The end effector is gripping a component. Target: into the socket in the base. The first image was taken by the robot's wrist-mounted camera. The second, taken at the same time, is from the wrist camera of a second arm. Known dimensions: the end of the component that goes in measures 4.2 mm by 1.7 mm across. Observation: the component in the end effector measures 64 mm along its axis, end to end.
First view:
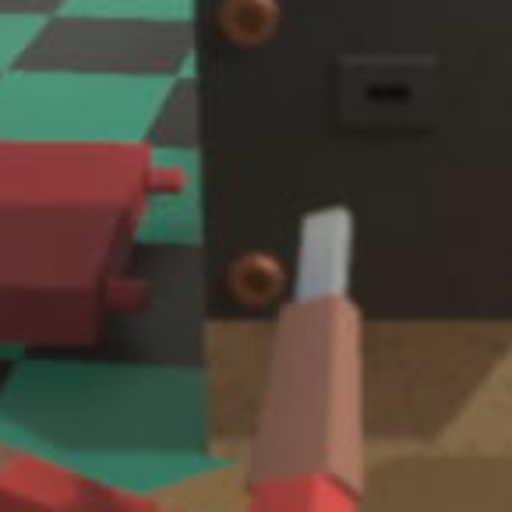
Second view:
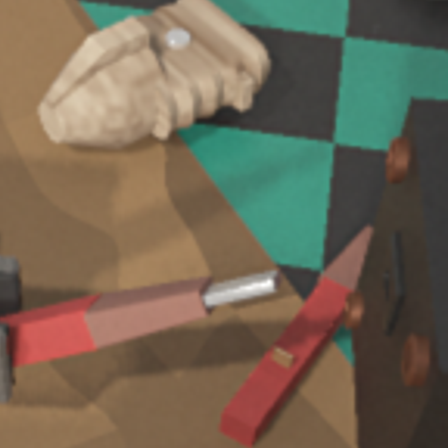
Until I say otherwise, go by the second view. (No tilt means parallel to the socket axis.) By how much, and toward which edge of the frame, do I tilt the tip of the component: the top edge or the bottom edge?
16° toward the bottom edge
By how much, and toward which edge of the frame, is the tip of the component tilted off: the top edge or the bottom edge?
16° toward the top edge
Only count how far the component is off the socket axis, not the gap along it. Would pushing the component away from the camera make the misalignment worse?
Yes
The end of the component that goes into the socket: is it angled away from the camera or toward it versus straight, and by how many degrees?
Toward the camera, 25°
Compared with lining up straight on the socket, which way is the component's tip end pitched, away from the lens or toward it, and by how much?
Toward the lens, 25°
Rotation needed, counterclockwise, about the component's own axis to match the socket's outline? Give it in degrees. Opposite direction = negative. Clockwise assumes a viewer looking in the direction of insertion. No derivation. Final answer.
-28
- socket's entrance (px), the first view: [387, 94]
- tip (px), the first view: [327, 217]
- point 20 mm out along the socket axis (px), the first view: [394, 178]
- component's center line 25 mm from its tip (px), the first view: [306, 464]
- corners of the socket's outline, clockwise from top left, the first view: [364, 85], [410, 85], [409, 104], [364, 104]
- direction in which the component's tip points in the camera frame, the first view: [0.07, -0.78, 0.62]
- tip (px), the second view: [277, 280]
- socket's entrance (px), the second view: [386, 284]
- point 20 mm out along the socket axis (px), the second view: [228, 272]
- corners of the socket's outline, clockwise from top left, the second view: [387, 264], [389, 292], [386, 303], [384, 276]
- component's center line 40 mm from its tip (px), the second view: [30, 336]
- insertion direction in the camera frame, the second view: [1.00, 0.07, -0.01]
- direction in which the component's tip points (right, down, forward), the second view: [0.88, -0.15, -0.45]
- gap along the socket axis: 12.8 mm
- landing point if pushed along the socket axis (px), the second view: [372, 287]
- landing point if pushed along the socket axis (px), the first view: [328, 161]
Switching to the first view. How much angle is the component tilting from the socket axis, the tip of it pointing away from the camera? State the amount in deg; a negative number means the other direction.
-29
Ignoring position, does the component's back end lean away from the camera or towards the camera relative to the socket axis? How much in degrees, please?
away, 29°
